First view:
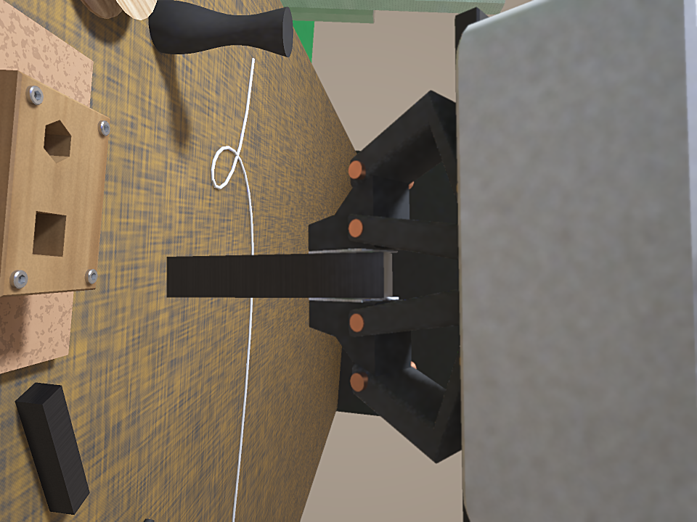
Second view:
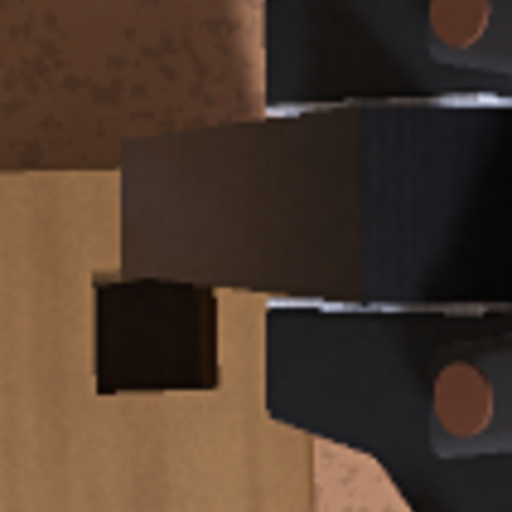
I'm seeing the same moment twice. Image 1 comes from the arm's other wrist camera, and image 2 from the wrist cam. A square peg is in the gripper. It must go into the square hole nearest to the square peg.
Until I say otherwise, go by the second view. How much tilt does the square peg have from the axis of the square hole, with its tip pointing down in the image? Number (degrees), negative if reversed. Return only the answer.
-5

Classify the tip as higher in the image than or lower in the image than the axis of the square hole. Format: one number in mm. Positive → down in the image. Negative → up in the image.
-10.2

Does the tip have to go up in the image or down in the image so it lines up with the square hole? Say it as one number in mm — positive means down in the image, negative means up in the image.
10.2

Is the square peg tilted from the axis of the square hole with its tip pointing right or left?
left

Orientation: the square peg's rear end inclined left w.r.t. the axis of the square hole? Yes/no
no
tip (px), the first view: (178, 276)
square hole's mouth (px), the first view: (50, 234)
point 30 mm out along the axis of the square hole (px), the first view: (135, 242)
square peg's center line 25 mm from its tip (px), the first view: (248, 276)
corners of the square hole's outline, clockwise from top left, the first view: (36, 210), (66, 215), (62, 256), (32, 256)
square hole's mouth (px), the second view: (156, 329)
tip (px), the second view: (185, 206)
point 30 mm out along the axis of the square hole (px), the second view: (172, 318)
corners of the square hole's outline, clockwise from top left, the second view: (92, 270), (214, 265), (219, 388), (95, 394)
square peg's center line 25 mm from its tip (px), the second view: (258, 205)
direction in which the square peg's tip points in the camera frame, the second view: [-0.36, 0.03, 0.93]
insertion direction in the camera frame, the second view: [-0.19, 0.13, 0.97]
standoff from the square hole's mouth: 46.2 mm
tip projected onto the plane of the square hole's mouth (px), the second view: (157, 244)
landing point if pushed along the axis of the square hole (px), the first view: (46, 264)
